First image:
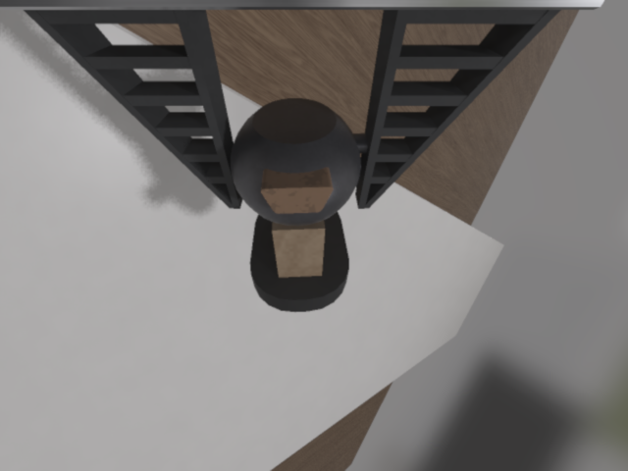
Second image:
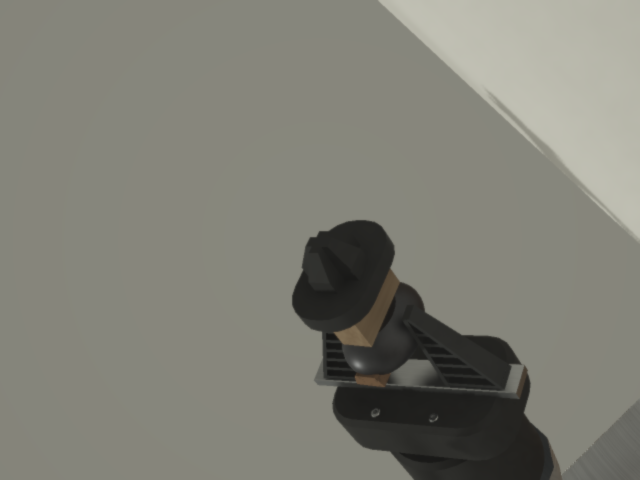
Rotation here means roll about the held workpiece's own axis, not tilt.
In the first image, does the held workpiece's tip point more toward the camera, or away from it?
away
